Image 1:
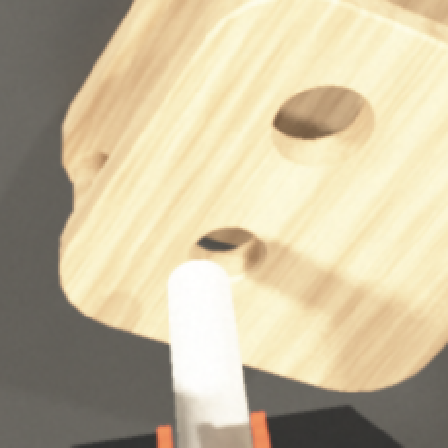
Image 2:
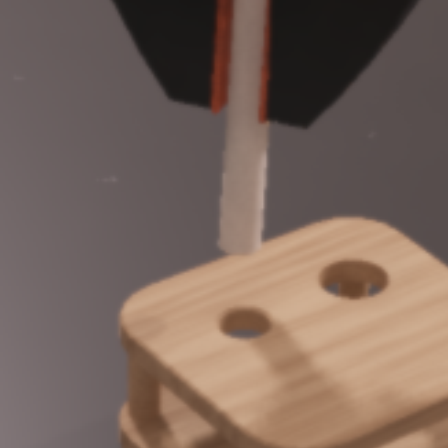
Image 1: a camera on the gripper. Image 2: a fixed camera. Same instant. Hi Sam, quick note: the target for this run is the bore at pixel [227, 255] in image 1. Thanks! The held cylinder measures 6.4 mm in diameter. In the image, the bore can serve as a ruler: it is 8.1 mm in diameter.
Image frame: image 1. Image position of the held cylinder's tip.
[198, 282]

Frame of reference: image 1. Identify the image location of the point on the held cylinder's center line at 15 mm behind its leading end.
[211, 404]

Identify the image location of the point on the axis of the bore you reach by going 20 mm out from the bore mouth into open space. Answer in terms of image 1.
[252, 419]

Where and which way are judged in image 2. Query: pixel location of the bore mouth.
[244, 322]

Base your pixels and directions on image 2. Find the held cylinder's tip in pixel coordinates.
[239, 247]

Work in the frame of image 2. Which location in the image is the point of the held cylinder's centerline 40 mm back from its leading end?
[255, 9]

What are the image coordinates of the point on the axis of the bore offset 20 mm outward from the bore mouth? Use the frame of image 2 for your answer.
[247, 212]

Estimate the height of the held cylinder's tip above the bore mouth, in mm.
8.8 mm

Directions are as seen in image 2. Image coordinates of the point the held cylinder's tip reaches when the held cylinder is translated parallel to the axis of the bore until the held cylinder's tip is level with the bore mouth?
[238, 294]

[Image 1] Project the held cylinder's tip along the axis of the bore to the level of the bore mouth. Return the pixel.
[190, 217]

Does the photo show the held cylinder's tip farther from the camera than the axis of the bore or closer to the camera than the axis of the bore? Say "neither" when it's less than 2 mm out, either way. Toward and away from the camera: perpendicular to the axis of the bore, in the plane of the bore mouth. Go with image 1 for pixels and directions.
closer

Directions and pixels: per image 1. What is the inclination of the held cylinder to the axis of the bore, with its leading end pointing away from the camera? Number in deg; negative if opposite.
7

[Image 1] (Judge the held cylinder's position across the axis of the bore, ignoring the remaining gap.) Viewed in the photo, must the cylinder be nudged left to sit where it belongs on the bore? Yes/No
No

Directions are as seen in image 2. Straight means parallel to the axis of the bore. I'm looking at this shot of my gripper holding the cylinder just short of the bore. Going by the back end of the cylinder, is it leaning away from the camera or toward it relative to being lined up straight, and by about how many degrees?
Away from the camera, 6°

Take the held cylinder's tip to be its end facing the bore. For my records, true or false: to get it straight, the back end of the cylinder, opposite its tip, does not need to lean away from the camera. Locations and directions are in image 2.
True

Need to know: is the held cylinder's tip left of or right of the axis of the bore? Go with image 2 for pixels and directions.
left
